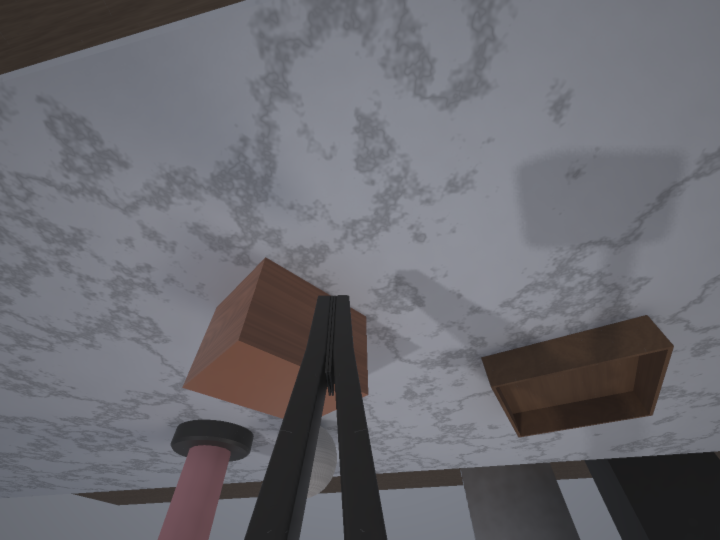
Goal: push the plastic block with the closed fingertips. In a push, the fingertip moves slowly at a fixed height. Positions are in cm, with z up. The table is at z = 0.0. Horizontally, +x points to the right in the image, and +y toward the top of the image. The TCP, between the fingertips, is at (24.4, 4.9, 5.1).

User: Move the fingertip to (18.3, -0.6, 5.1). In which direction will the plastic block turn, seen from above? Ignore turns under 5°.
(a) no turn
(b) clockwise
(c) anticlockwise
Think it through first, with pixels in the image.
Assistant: The push goes from (334, 309) to (228, 372).
In the image, it goes mostly left.
The center of mass is at (285, 347). Projected to the push's height, it's at (279, 381).
The push's line passes above the center of mass.
Pushing left, above the center of mass, turns it counterclockwise.
Answer: c
